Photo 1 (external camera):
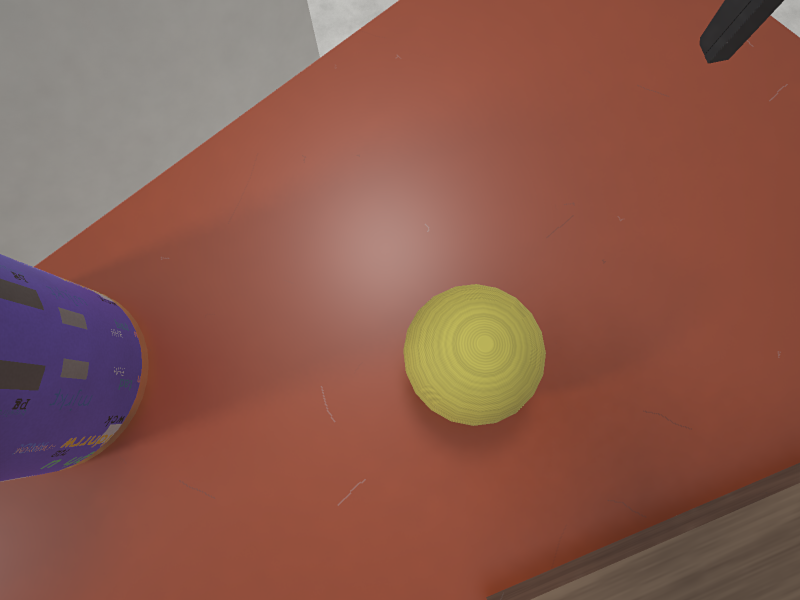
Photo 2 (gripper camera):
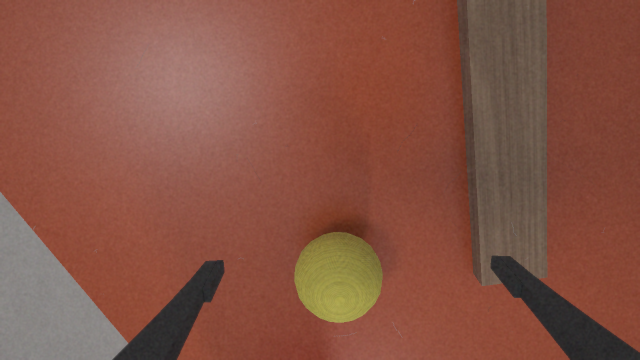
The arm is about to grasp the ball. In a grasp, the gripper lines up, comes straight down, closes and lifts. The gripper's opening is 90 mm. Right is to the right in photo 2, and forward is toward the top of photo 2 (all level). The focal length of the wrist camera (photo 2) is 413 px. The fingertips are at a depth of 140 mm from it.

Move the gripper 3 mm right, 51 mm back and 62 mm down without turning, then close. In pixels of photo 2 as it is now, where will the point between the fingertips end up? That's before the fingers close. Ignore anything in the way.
(350, 295)

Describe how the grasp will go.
It slips out of the fingers as they lift.
